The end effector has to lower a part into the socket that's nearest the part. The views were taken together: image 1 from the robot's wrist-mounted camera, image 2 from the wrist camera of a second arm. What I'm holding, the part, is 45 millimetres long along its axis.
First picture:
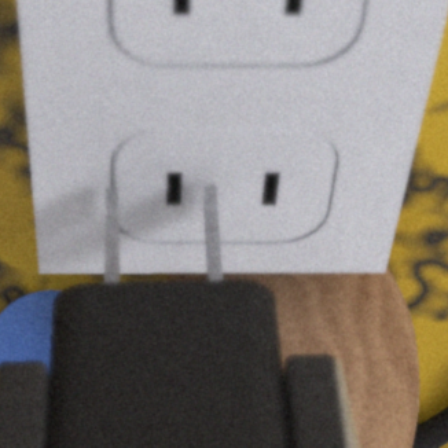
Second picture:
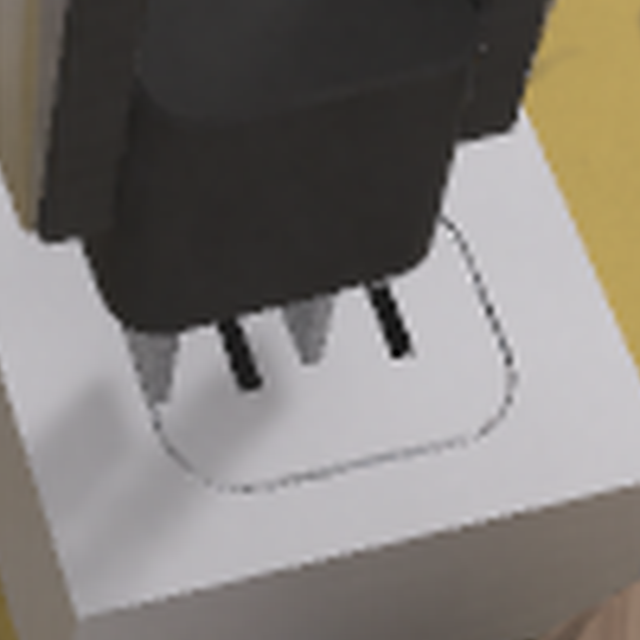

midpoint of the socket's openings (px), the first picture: (222, 189)
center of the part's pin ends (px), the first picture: (161, 200)
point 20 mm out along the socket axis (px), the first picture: (231, 317)
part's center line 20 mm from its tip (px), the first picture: (164, 330)
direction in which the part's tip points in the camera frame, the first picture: [-0.01, -0.69, 0.72]
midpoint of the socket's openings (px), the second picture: (314, 336)
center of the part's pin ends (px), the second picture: (222, 352)
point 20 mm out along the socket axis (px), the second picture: (347, 191)
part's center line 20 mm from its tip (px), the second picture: (250, 205)
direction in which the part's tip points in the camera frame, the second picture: [-0.11, 0.73, 0.67]
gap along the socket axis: 1 mm
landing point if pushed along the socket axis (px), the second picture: (220, 362)
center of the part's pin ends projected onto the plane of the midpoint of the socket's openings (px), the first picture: (161, 191)
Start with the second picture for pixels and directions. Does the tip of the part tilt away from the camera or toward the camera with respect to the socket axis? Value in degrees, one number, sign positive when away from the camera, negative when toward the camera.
0
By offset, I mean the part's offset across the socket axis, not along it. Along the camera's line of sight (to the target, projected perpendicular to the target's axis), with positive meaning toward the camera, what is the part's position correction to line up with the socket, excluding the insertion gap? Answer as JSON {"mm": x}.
{"mm": -4}
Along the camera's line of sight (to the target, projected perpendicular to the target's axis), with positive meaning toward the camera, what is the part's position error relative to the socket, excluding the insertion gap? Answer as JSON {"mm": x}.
{"mm": 4}
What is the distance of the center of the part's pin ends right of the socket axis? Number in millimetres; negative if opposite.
-7
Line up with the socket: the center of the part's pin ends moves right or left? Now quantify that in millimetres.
right, 7 mm
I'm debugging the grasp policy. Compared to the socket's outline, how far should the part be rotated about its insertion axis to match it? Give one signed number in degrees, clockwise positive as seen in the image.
2°
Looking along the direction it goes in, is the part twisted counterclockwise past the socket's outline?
Yes.
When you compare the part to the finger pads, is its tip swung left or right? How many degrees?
0°
